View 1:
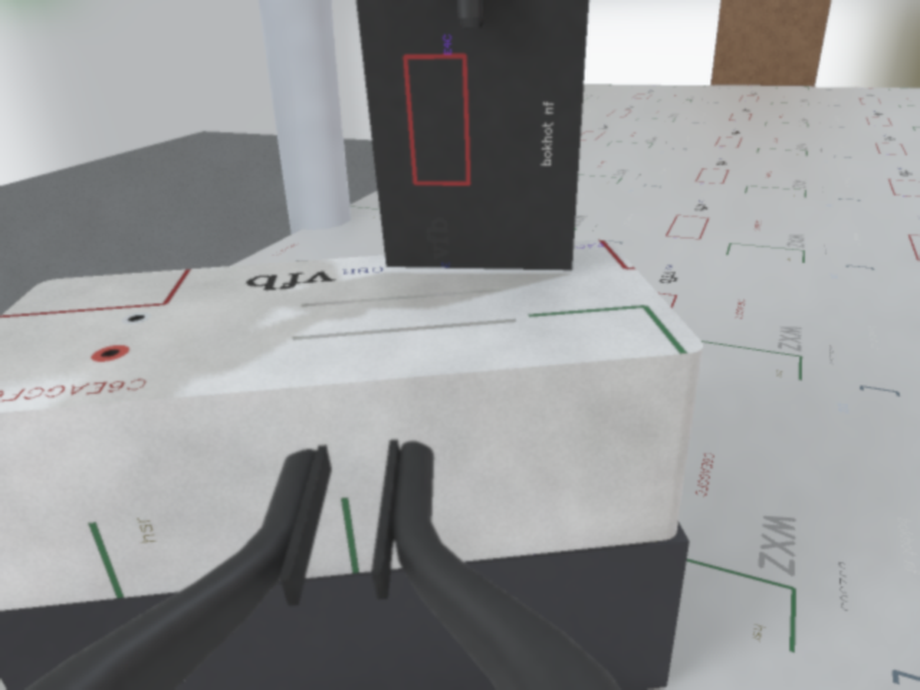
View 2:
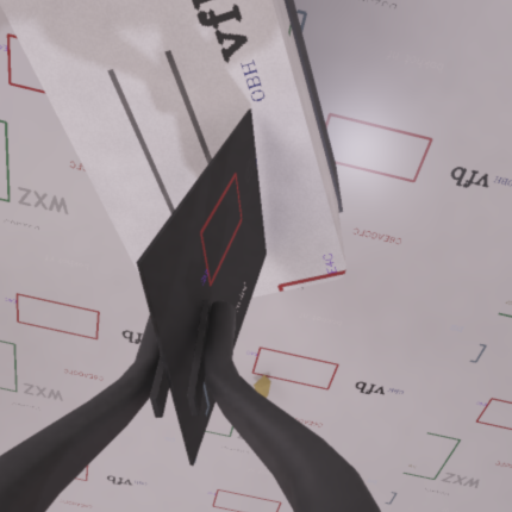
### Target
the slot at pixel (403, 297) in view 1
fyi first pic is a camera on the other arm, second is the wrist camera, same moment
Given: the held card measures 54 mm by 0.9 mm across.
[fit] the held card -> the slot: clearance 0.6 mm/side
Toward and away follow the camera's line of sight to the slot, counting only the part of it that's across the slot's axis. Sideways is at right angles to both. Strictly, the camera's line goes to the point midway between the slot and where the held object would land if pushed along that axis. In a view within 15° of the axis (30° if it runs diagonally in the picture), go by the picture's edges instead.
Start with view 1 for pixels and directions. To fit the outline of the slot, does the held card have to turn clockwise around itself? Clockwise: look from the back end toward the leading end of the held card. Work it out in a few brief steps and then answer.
Across its leading end, its midline runs from x=390, y=267 to x=567, y=270
Matched to the slot, that would run from x=389, y=276 to x=565, y=261
So it's rolled about 12° clockwise
So: no
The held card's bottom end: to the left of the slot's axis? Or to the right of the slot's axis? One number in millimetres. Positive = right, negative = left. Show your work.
Leading end at x=477, y=268, slot at x=403, y=297
Gap along the axis ≈ 1.4 mm
Pushed straight in, it lands at x=478, y=273
Its miss has a component of 75.9 px right
Scale that way ≈ 3.57 px/mm
Offset = 75.9 / 3.57 = 21.3 mm
So: 21.3
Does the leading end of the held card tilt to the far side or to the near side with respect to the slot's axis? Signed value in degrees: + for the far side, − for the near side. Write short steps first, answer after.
If it were straight, the held card would be seen about 68° from end-on
It's seen about 61° from end-on
Its back end leans 68 - 61 = 7° to the near side, so its leading end points to the far side
So: 7
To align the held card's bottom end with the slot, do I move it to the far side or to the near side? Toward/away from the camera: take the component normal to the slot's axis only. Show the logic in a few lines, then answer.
View 1: leading end at x=477, y=268, slot at x=403, y=297
View 2: leading end at x=258, y=186, slot at x=200, y=135
Let g be the gap along the axis, d the offset away from view 1's camera, and s the offset to the right in view 1
s ≈ 21.3 mm
In view 1 it looks 6.6 mm out along the axis: 0.92 g + 0.4 d - 0.02 s = 6.6
In view 2 it looks 4.7 mm out along the axis: 0.37 g - 0.66 d + 0.65 s = 4.7
Solving: g = 1.3 mm, d = 14.6 mm
So: near side
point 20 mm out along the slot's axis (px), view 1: x=397, y=226
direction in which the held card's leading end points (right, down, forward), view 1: [0.04, 0.82, 0.57]
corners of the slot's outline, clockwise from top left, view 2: x=164, y=53, x=171, y=50, x=230, y=206, x=224, y=208
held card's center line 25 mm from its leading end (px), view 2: x=241, y=223
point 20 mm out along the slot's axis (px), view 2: x=187, y=157
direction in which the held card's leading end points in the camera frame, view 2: [0.19, -0.51, 0.84]
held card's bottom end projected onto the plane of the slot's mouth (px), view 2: x=259, y=185
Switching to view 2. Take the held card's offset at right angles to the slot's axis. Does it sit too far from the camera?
Yes.
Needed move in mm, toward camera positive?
9.4 mm
